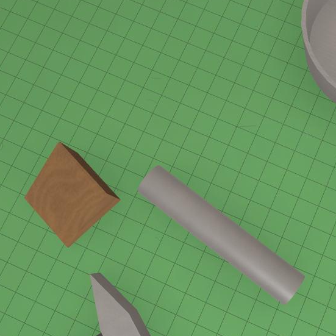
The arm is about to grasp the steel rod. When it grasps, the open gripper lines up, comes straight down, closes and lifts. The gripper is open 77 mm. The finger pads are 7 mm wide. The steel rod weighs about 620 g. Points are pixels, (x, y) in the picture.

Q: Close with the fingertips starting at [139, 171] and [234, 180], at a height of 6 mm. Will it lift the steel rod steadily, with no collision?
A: No
